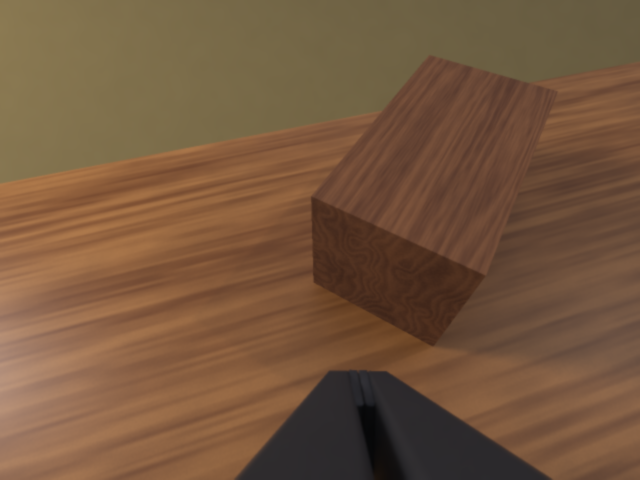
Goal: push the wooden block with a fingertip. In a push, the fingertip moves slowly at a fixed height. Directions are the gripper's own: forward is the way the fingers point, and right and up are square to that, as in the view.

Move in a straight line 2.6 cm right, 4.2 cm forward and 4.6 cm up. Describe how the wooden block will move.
It slides along with almost no turn.

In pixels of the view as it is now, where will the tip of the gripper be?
[419, 222]

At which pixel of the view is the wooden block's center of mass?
[431, 190]

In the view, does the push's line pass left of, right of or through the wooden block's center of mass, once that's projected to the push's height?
Through it

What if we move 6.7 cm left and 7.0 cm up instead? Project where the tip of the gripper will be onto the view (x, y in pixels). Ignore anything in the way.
[95, 134]

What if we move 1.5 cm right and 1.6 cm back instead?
[430, 439]
